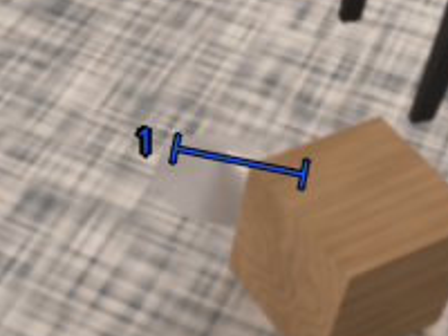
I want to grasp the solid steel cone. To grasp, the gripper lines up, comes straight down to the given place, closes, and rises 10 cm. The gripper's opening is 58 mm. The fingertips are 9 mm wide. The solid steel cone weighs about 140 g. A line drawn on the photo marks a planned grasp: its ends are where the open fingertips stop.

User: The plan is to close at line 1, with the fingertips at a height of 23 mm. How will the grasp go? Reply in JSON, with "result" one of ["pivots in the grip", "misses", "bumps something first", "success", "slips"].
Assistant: {"result": "misses"}
